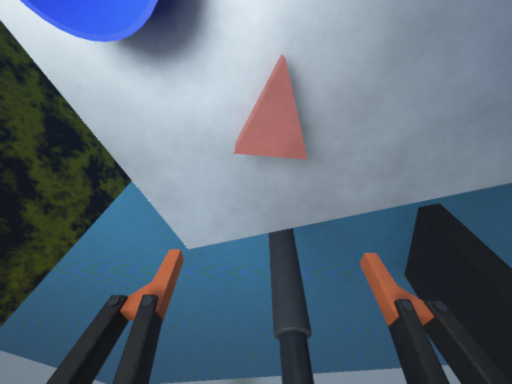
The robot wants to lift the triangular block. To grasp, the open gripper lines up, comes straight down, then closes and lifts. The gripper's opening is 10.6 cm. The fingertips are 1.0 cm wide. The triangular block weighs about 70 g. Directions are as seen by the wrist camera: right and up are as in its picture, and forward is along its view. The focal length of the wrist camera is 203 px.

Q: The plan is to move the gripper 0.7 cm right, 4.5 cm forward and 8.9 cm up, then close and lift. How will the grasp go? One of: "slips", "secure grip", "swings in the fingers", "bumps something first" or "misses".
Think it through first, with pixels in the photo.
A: Open fingertips: (211, 127) and (341, 130)
Their height above the table: 3.6 cm
Way in: clear.
Between the pads: nothing. They close 0.6 cm short of it.
Answer: misses
